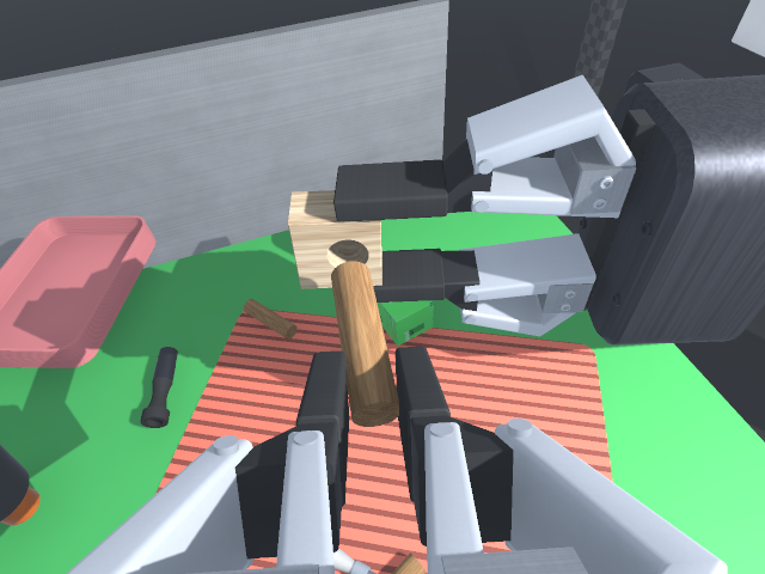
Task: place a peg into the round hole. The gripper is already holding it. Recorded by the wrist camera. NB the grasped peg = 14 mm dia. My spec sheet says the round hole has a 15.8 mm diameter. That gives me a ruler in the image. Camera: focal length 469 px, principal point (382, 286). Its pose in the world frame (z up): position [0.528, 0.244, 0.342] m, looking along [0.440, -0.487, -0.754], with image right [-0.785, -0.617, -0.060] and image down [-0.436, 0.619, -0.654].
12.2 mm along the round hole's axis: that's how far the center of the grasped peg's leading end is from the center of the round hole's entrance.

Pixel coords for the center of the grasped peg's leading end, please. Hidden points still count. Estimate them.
(350, 275)
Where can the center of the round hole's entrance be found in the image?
(348, 255)
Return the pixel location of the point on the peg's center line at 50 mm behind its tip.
(373, 399)
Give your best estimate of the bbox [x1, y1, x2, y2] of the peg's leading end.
[331, 261, 369, 288]
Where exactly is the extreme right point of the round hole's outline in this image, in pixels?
(368, 255)
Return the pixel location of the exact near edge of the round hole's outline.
(347, 239)
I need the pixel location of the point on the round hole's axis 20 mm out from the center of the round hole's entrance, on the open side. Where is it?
(348, 295)
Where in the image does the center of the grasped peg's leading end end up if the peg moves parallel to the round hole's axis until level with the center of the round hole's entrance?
(350, 252)
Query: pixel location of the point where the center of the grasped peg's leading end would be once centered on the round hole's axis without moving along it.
(348, 279)
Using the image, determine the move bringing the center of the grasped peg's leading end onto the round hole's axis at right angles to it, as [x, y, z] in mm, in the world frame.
[0.7, 0.7, -1.8]
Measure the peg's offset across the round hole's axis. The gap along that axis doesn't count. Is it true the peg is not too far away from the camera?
Yes
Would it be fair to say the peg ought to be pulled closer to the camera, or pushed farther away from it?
pushed
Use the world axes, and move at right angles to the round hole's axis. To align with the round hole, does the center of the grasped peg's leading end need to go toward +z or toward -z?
-z
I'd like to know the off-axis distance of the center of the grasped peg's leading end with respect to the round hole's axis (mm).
2 mm
